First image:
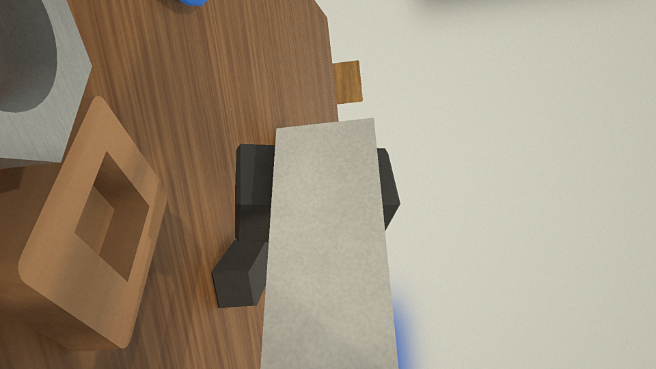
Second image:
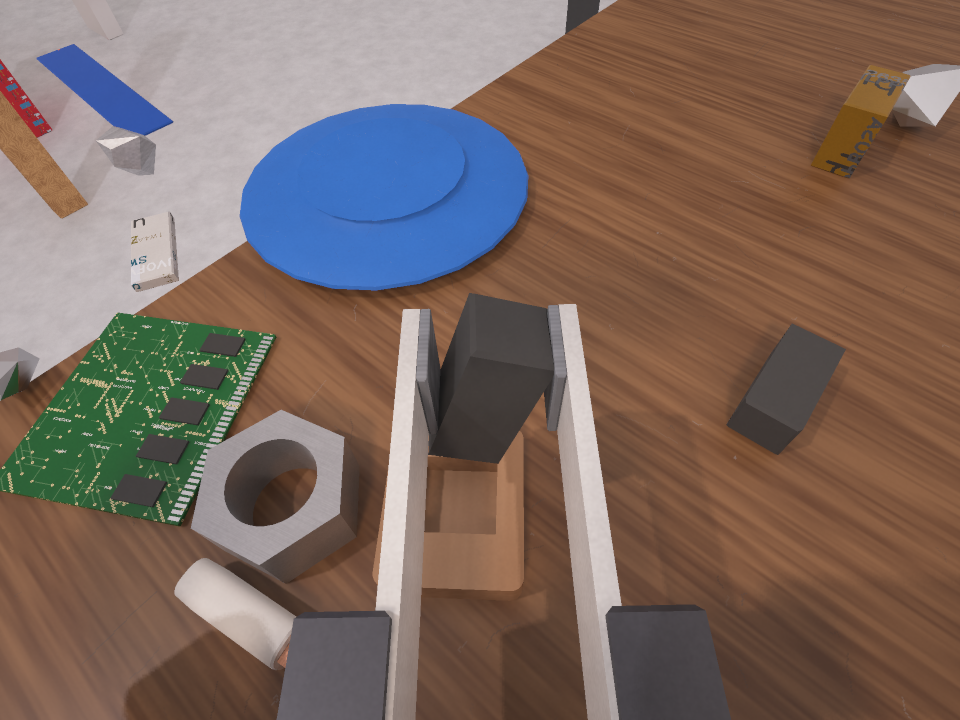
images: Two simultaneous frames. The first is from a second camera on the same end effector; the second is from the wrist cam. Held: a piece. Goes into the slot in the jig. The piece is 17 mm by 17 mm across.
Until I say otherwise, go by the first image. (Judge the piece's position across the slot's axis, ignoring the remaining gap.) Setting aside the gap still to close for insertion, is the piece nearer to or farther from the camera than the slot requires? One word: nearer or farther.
farther

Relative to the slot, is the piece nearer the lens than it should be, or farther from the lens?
Farther

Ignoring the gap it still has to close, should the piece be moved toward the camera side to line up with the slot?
Yes

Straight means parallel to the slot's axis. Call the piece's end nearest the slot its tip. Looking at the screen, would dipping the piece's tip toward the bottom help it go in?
Yes

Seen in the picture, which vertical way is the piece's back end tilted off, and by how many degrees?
Down, 6°

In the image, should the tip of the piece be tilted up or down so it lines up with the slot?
down

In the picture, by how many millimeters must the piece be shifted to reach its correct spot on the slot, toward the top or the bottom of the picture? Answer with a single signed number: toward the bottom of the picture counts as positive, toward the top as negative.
+3 mm

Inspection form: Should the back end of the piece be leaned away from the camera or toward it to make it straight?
The back end should be leaned 19° toward the camera.

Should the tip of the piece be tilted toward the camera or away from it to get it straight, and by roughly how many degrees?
Away from the camera, 19°

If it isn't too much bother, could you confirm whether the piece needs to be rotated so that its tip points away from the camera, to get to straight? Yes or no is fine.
Yes
